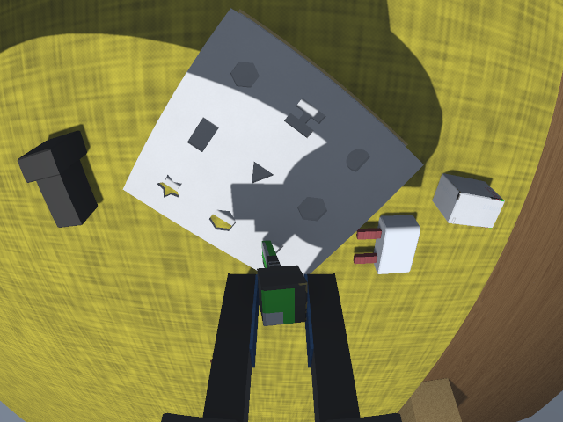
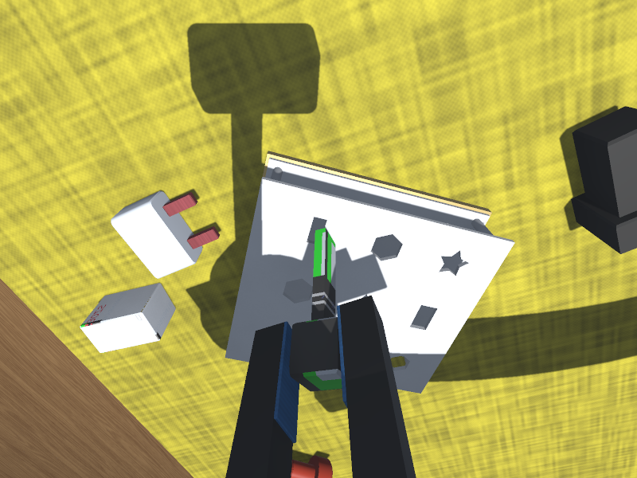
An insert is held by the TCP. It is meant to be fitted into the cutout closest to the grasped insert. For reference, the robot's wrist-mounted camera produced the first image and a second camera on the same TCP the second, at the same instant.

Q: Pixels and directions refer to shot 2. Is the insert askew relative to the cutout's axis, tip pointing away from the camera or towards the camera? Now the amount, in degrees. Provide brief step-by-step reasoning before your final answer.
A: If it were straight, the insert would be seen about 29° from end-on
It's seen about 51° from end-on
Its tail end leans 51 - 29 = 22° away from the camera, so its tip points towards the camera
Final answer: Towards, 22°

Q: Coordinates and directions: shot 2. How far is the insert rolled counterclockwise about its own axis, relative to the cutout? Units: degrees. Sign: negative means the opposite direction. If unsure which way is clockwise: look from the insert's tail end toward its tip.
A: 37

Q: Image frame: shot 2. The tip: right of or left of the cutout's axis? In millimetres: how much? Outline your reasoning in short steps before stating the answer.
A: Tip at [325, 237], cutout at [316, 231]
Gap along the axis ≈ 3.7 mm
Pushed straight in, it lands at [325, 233]
Its miss has a component of 8.8 px right
Scale that way ≈ 2.15 px/mm
Offset = 8.8 / 2.15 = 4.1 mm
Final answer: Right, 4.1 mm

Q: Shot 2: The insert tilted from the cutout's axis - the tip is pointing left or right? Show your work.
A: Tip at [325, 237]
50 mm back along its center line: [323, 342]
If it were straight, that would be at [328, 310]
The difference has a component of 6.0 px left
At about 2.82 px/mm, that's 6.0 / 2.82 = 2.1 mm
Its tail end leans asin(2.1 / 50) = 2° that way, so its tip points right
Final answer: Right

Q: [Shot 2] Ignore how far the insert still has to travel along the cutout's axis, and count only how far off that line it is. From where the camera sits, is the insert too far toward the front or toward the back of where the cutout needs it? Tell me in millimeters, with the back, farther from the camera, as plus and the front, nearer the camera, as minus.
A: +1.4 mm

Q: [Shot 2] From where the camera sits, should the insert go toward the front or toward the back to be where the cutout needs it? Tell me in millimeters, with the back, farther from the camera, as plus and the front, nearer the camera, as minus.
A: -1.4 mm

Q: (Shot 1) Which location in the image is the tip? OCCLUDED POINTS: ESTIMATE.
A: [266, 251]

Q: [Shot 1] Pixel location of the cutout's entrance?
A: [272, 250]

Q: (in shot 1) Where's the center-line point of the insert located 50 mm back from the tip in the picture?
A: [279, 289]

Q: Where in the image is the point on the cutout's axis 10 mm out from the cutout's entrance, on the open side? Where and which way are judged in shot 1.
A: [271, 261]

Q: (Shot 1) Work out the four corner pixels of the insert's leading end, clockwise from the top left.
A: [261, 240], [270, 240], [271, 260], [262, 261]

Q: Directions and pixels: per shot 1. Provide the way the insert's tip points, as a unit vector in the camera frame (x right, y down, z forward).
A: [-0.16, -0.21, 0.96]

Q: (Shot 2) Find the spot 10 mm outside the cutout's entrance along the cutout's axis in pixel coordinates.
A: [316, 242]

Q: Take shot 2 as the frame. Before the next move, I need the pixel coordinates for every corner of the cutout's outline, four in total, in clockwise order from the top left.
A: [314, 216], [327, 219], [319, 245], [306, 242]

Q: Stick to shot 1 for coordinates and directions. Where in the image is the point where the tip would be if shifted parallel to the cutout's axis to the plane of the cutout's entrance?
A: [266, 247]
